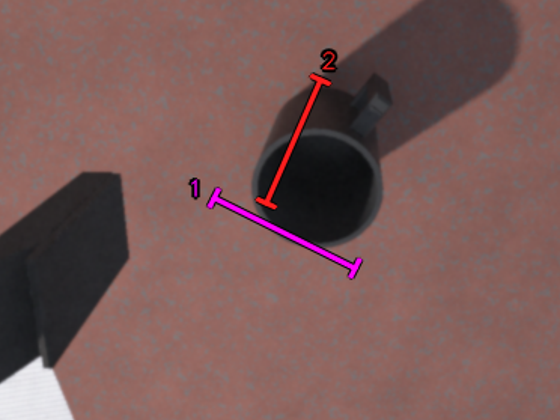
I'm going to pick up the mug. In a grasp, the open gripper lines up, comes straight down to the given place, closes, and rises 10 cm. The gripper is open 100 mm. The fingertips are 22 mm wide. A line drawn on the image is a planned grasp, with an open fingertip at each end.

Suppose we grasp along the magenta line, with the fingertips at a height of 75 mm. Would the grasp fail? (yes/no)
yes
